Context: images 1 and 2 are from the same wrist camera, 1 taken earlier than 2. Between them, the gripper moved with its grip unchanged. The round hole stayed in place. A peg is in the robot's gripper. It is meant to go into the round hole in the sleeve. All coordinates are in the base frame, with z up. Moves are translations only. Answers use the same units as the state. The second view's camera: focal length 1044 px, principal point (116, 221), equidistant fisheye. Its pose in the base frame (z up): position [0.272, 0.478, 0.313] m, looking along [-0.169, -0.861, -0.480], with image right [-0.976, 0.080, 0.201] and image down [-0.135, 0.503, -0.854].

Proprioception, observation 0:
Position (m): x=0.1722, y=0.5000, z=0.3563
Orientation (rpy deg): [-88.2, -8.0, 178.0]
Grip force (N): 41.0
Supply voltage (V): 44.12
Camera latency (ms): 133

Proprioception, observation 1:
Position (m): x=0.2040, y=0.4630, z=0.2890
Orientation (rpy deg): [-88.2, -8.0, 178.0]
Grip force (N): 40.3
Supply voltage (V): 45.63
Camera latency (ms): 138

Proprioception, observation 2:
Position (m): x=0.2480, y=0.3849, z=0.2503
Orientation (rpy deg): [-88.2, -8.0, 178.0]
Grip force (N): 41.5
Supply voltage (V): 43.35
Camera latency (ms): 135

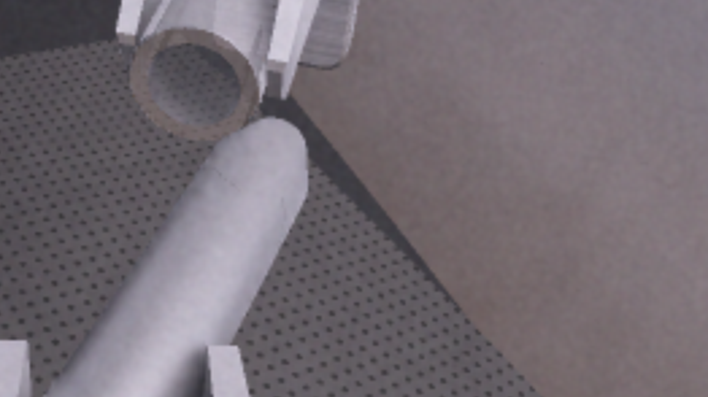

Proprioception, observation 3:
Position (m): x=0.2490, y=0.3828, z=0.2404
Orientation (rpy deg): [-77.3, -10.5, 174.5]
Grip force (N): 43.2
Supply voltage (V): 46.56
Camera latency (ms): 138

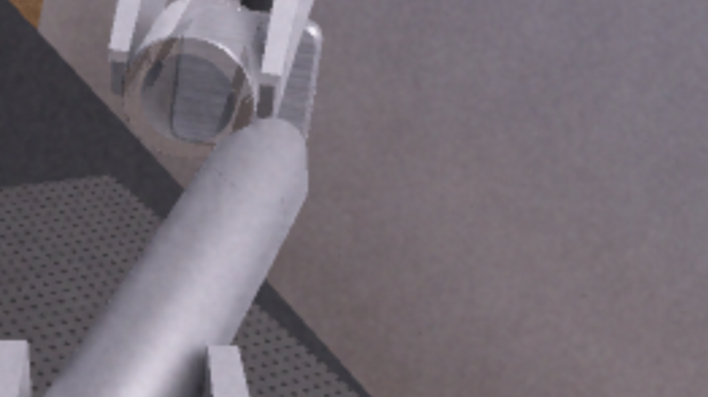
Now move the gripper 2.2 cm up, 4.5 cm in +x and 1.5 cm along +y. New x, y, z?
x=0.2940, y=0.3978, z=0.2624
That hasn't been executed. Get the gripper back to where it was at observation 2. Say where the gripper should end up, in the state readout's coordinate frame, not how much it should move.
x=0.2480, y=0.3849, z=0.2503
